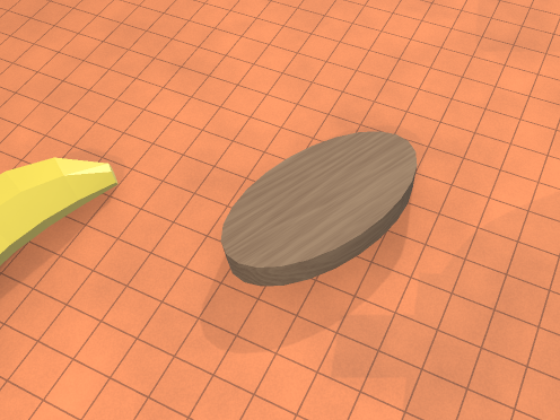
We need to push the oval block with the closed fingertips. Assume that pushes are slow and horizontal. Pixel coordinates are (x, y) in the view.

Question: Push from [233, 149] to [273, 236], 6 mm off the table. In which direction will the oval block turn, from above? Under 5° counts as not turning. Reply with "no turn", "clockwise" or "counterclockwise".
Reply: counterclockwise
